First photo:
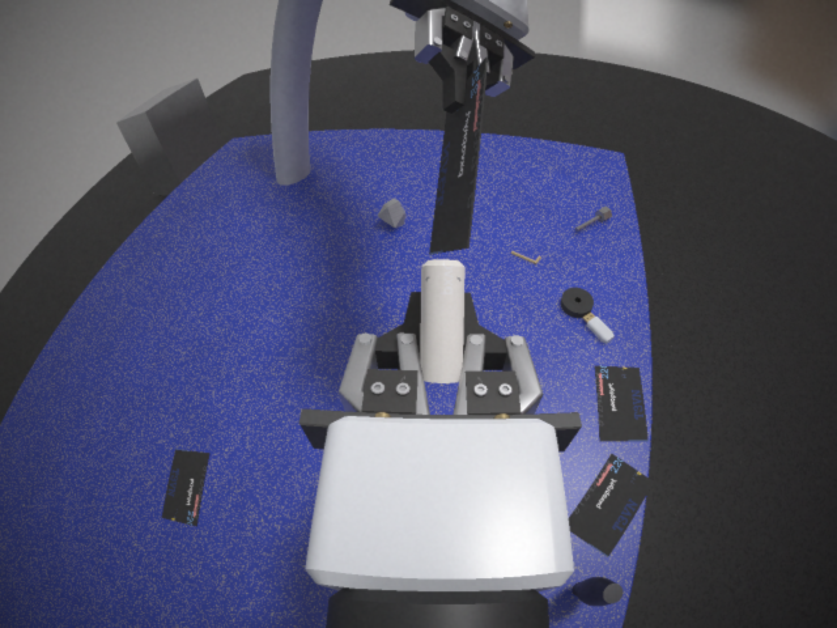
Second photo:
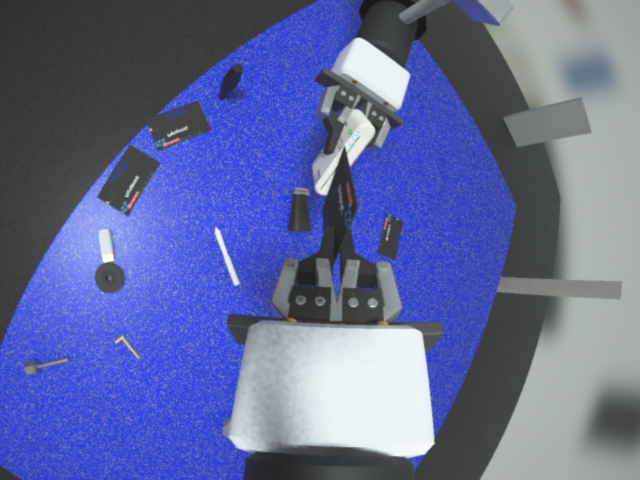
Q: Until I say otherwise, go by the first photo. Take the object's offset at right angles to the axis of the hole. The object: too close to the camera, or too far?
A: Too far

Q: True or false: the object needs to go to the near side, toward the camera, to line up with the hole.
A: True

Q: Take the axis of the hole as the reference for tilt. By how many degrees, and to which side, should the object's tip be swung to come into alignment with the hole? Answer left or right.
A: 6 degrees, right

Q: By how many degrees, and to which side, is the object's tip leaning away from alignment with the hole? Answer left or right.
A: 6 degrees, left

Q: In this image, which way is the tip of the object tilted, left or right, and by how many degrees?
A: Left, 6 degrees
